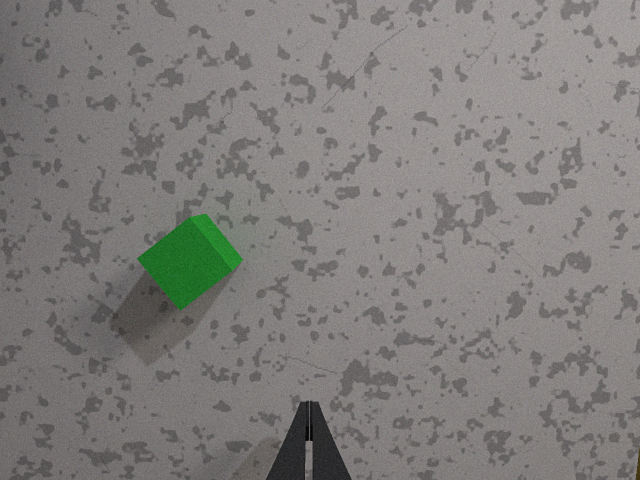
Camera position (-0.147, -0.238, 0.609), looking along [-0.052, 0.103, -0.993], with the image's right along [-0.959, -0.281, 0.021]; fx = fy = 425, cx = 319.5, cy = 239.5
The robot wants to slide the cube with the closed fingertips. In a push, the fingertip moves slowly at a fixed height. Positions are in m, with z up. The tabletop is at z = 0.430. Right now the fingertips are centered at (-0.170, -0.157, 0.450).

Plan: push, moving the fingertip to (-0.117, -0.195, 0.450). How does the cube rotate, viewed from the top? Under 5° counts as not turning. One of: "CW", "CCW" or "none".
none

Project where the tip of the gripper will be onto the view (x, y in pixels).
(202, 279)

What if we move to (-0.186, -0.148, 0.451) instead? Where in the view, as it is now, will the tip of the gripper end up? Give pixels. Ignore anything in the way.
(340, 438)
